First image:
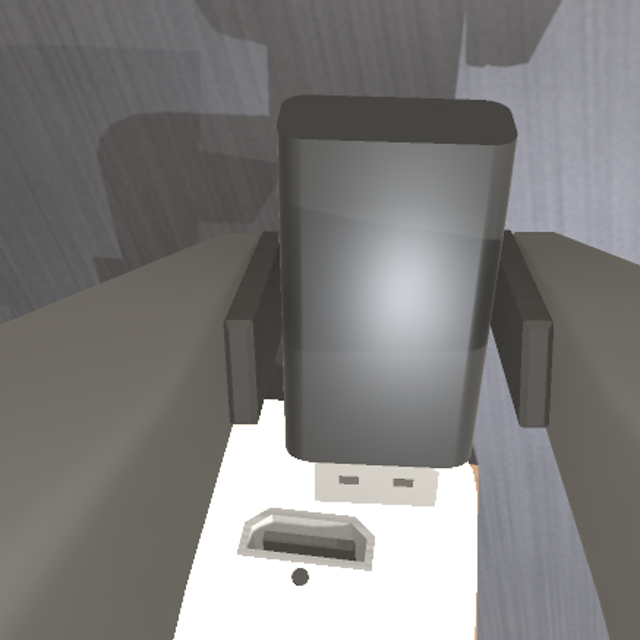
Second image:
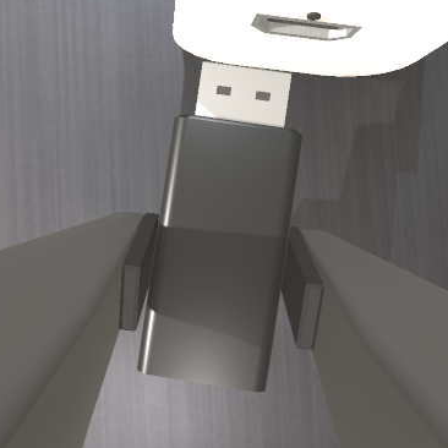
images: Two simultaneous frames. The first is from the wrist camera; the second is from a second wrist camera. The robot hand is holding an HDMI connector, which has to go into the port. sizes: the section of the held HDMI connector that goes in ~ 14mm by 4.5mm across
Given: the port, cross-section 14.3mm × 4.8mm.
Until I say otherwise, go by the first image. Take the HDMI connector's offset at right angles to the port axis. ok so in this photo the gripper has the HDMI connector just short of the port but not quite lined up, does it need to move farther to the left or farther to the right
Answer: farther to the left

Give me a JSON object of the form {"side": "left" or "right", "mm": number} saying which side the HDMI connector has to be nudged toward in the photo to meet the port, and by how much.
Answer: {"side": "left", "mm": 8}

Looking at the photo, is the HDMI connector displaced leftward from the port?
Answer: No

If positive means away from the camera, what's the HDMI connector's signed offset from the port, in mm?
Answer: +1 mm

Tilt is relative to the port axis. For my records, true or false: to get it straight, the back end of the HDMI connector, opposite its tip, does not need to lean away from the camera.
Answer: True

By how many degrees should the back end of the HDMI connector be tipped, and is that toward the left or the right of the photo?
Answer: 3°, toward the left.

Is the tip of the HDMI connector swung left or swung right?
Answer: It's swung left.

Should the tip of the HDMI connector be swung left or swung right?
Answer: It should be swung right.

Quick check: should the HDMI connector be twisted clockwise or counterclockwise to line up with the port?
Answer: clockwise

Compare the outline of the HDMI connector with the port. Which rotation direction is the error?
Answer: Counterclockwise

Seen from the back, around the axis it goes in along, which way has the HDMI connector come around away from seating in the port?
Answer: Counterclockwise
